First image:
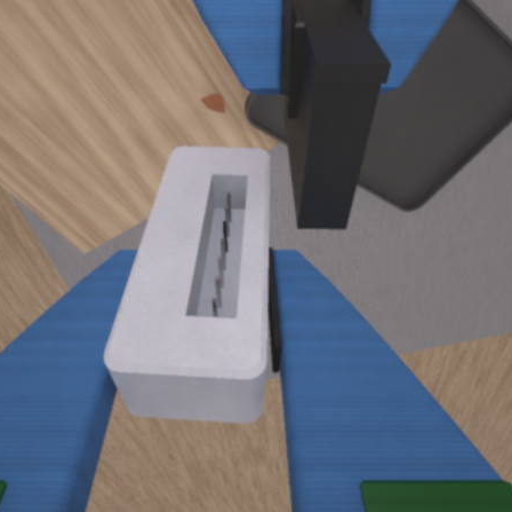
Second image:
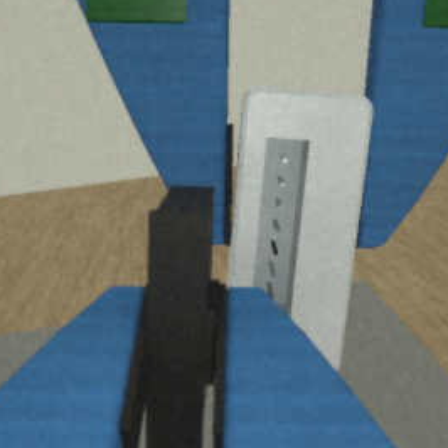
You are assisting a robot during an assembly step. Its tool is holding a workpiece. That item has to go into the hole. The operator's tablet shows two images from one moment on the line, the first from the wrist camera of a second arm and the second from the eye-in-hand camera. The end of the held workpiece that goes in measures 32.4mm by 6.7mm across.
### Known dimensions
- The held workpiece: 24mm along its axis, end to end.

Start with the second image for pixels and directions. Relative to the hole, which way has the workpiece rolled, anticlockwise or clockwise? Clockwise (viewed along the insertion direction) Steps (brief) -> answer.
Across its leading end, its midline runs from (169,283) to (211,285)
Matched to the hole, that would run from (169,282) to (211,286)
So it's rolled about 2° anticlockwise
So: anticlockwise
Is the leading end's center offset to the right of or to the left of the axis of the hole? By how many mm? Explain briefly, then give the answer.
Leading end at (190,284), hole at (278,232)
Gap along the axis ≈ 10.4 mm
Pushed straight in, it lands at (194,265)
Its miss has a component of 84.7 px to the left
Scale that way ≈ 5.64 px/mm
Offset = 84.7 / 5.64 = 15.0 mm
So: 15.0 mm left
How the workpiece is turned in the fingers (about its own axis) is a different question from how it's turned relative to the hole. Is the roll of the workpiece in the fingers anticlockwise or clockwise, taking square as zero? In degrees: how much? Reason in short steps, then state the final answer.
Across its leading end, its midline runs from (169,283) to (211,285)
Square in the fingers, that would run from (169,284) to (211,284)
So it's rolled about 2° clockwise
So: 2 deg clockwise
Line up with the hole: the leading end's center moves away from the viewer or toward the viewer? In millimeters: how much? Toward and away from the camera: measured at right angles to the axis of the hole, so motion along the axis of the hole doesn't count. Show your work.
The second image: leading end at (190,284), hole at (278,232)
The first image: leading end at (309,162), hole at (222,233)
Let g be the gap along the axis, d the offset away from the second image's camera, and s the offset to the right in the second image
s ≈ -15.0 mm
In the second image it looks 3.7 mm out along the axis: 0.25 g + 0.93 d + 0.28 s = 3.7
In the first image it looks 11.0 mm out along the axis: 0.69 g + 0.72 d + 0.02 s = 11.0
Solving: g = 10.4 mm, d = 5.7 mm
So: 5.7 mm toward
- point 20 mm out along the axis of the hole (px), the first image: (216,134)
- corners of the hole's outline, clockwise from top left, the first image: (212,174), (248,175), (236,318), (185,315)
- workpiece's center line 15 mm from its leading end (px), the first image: (320,75)
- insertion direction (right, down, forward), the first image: [0.01, 0.74, 0.67]
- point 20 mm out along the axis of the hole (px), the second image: (289,265)
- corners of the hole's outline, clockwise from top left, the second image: (266,137), (309,140), (289,321), (249,318)
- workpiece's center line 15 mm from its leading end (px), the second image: (182,321)
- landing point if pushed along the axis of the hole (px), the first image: (303,207)
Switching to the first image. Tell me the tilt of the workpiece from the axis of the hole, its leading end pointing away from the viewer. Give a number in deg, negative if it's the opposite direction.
-1
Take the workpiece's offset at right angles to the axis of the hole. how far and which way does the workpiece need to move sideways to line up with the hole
14.3 mm left
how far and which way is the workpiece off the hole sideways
14.3 mm right
